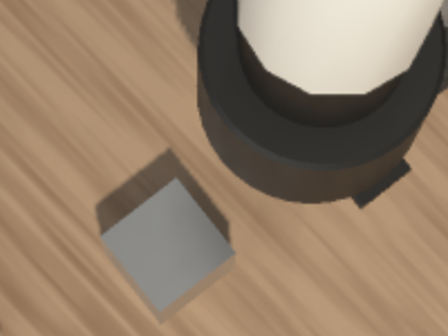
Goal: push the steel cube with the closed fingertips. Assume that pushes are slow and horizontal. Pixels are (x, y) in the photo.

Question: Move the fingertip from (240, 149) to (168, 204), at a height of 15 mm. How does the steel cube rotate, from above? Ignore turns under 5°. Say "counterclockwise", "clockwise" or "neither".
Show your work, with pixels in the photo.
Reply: In the photo, it goes mostly left.
The center of mass is at (168, 252).
The push's line passes above the center of mass.
Pushing left, above the center of mass, turns it counterclockwise.
Answer: counterclockwise
